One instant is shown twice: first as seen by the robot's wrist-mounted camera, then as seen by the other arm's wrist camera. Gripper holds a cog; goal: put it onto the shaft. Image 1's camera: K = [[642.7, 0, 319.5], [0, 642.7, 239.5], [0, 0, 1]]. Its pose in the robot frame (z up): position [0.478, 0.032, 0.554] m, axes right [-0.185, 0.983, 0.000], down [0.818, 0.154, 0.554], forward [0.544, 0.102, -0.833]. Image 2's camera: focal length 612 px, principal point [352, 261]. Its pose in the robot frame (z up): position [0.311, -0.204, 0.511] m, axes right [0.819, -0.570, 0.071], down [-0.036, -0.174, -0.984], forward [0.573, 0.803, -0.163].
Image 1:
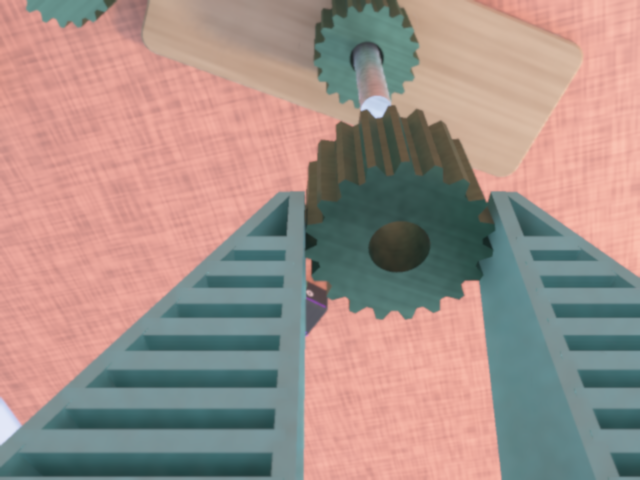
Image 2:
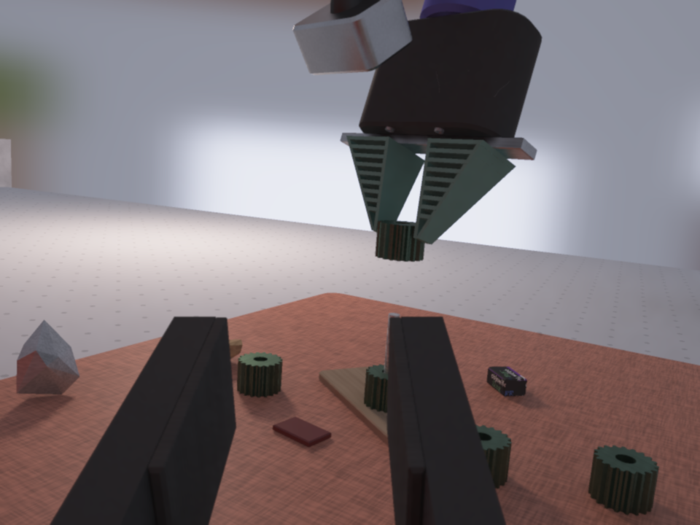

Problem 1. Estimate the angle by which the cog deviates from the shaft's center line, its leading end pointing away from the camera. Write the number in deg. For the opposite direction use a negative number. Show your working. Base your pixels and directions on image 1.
Leading end at [387, 182]
10 mm back along its center line: [393, 213]
If it were straight, that would be at [393, 213]
The difference has a component of 0.0 px towards the camera
At about 5.56 px/mm, that's 0.0 / 5.56 = 0.0 mm
Its tail end leans asin(0.0 / 10) = 0° that way
Final answer: 0
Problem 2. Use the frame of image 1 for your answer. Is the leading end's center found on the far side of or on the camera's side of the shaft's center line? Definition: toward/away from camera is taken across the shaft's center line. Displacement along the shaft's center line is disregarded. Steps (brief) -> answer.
Image 1: leading end at [387, 182], shaft at [376, 110]
Image 2: leading end at [399, 257], shaft at [394, 314]
Let g be the gap along the axis, d the offset away from image 1's camera, and s the offset to the right in image 1
s ≈ -0.5 mm
In image 1 it looks 11.8 mm out along the axis: 0.39 g + 0.92 d = 11.8
In image 2 it looks 31.3 mm out along the axis: 0.97 g + 0.22 d + 0.11 s = 31.3
Solving: g = 32.5 mm, d = -1.0 mm
Final answer: camera's side
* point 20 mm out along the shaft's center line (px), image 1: [384, 153]
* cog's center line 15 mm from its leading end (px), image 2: [401, 230]
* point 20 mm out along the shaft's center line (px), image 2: [397, 279]
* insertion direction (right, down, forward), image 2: [-0.07, 0.98, 0.16]
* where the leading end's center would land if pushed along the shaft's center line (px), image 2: [394, 314]
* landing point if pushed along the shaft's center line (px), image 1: [373, 107]
